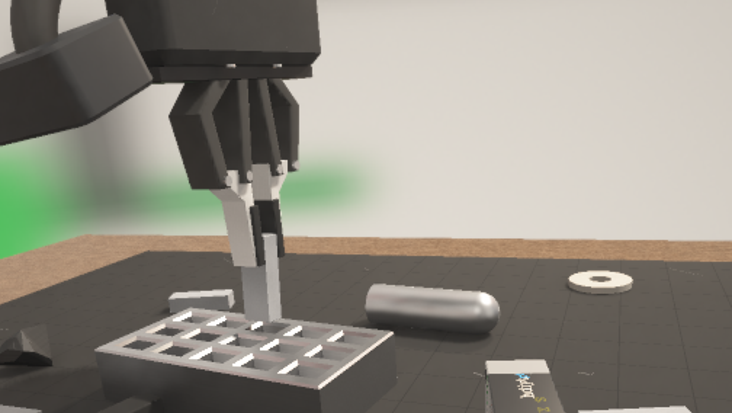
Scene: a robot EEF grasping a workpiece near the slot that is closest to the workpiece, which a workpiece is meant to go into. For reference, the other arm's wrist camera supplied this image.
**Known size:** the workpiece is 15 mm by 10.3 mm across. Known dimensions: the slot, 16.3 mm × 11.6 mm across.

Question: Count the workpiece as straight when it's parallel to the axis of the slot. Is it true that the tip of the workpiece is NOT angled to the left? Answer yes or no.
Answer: no
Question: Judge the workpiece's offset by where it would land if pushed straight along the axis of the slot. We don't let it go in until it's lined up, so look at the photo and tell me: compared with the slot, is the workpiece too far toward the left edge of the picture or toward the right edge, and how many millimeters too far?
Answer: Toward the left edge, 1.9 mm
